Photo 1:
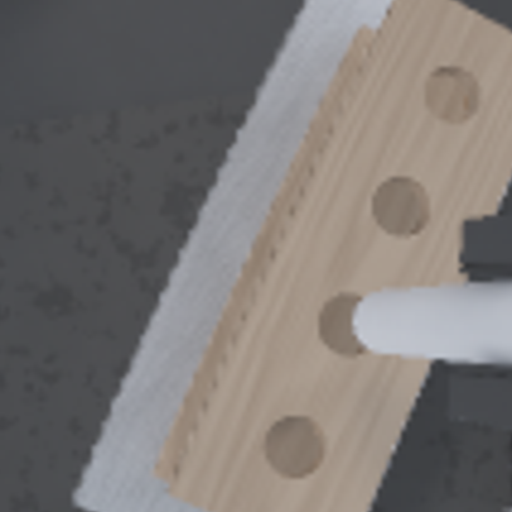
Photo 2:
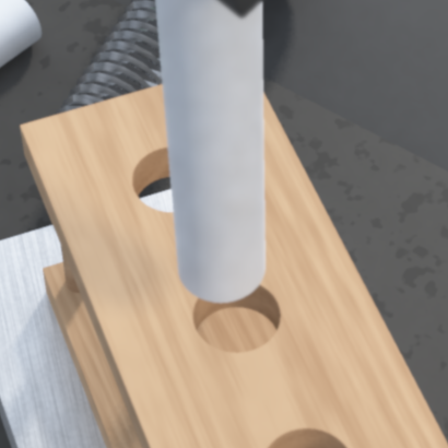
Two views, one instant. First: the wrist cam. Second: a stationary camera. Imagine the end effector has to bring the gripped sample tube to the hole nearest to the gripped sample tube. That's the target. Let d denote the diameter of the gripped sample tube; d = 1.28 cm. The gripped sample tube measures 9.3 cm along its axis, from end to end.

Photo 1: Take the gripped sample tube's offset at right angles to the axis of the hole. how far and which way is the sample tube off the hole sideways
3 mm right
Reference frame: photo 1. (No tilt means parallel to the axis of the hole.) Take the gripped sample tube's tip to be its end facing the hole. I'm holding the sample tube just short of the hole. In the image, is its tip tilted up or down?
Up
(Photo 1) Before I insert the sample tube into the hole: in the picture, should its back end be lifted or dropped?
Lifted
